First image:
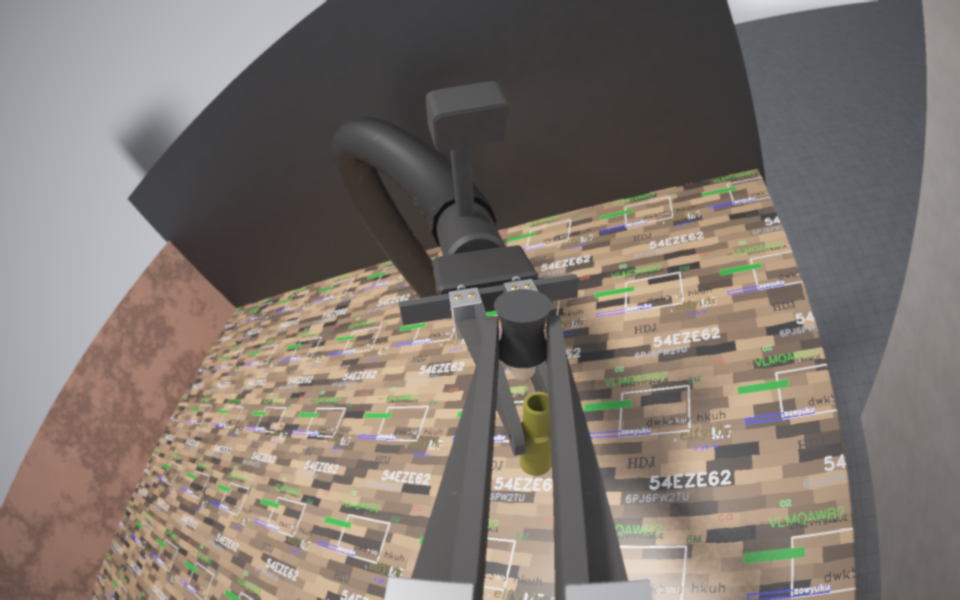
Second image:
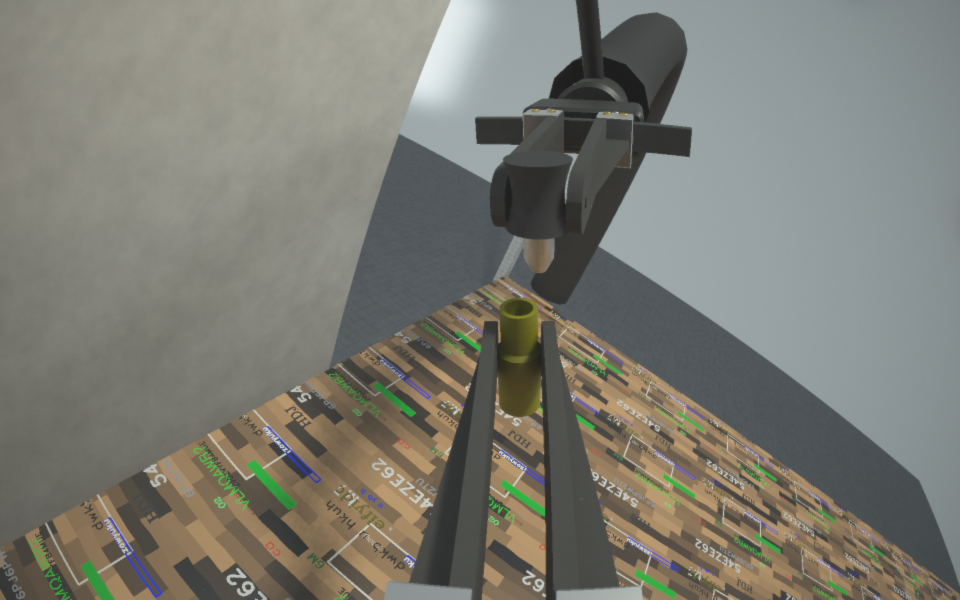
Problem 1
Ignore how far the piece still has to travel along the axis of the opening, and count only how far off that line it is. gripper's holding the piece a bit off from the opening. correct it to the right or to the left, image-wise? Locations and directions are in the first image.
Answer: to the right
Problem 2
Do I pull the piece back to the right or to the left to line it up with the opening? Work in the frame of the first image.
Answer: right
